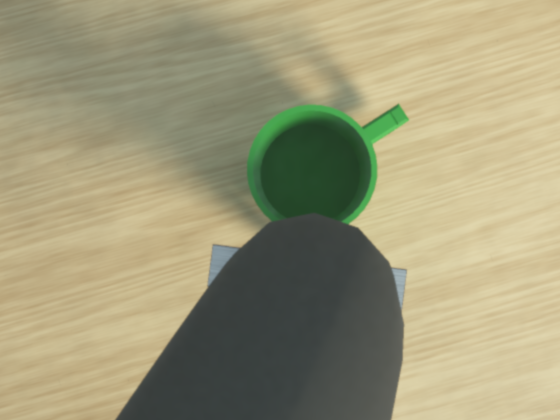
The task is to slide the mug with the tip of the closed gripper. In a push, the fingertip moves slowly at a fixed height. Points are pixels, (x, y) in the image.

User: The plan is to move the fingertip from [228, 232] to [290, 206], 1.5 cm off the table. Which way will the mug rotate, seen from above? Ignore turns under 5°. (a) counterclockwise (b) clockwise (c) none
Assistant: a
